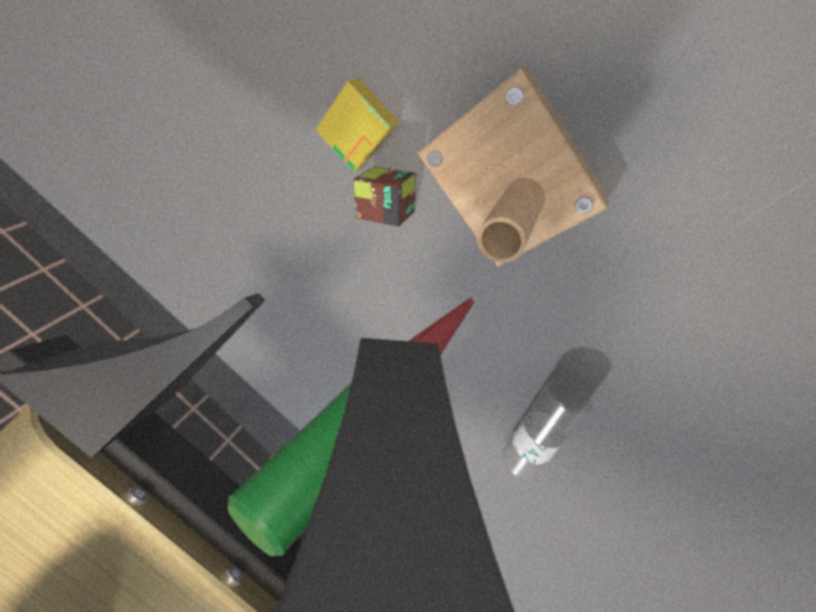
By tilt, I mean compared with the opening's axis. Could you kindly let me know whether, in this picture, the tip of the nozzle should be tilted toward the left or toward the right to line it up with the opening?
The tip should be tilted toward the left.
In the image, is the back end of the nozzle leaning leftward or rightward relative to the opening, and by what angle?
Leftward, 11°
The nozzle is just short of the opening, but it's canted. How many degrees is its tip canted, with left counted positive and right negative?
-11°
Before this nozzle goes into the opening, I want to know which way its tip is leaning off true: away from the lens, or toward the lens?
Toward the lens
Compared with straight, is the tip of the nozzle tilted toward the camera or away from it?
The tip is tilted 7° toward the camera.
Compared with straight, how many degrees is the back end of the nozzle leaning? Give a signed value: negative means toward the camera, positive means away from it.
+7°
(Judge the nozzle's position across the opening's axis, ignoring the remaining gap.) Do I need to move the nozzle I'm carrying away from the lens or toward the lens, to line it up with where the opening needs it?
I need to move it toward the lens.
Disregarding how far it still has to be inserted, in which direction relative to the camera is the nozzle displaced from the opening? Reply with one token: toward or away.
away
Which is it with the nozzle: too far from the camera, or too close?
Too far from the camera, 9.5 mm.
